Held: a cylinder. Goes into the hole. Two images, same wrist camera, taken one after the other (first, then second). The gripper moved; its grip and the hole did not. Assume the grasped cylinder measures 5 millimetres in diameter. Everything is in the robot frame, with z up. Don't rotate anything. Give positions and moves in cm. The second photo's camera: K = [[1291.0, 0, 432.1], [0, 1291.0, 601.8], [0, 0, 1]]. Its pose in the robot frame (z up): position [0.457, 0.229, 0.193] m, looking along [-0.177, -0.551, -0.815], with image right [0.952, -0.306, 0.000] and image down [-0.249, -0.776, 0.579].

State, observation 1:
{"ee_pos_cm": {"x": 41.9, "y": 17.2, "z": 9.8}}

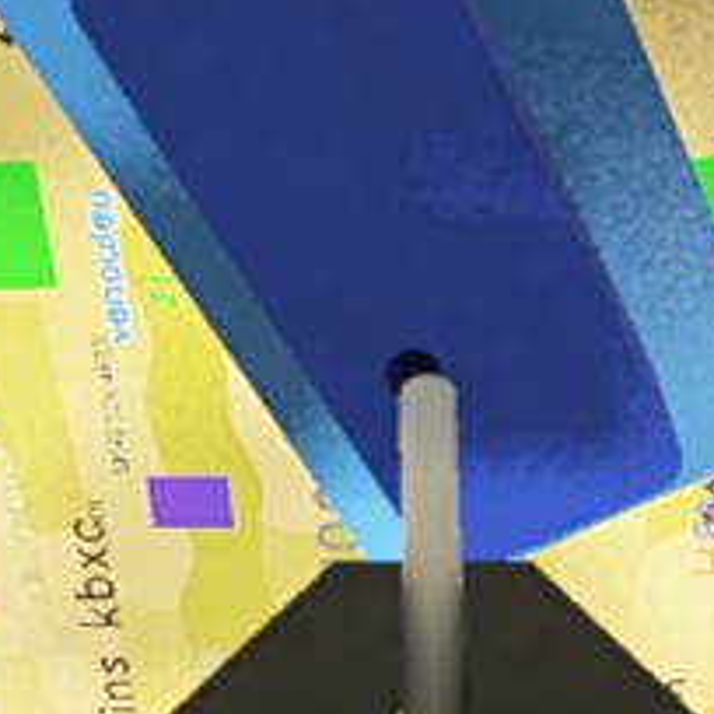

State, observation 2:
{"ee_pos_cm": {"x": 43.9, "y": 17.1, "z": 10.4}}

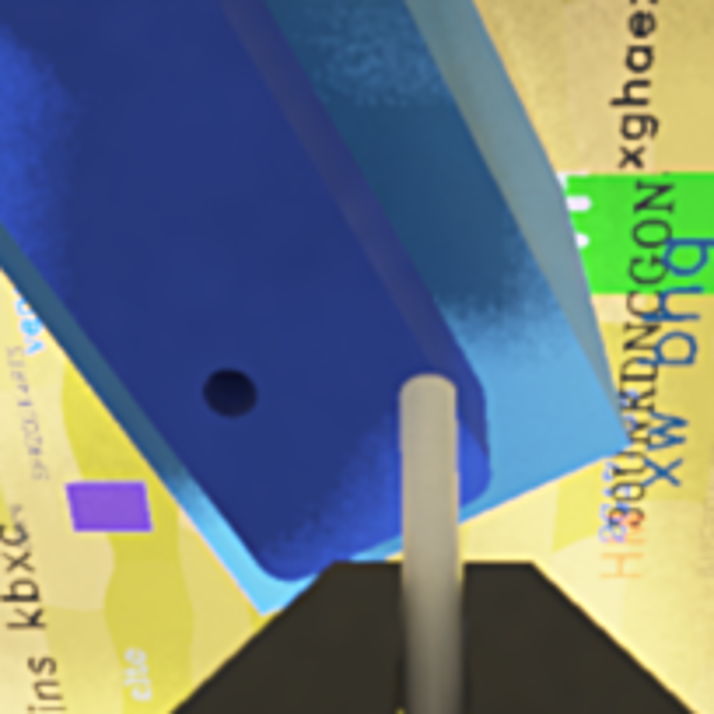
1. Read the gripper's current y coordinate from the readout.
17.1 cm
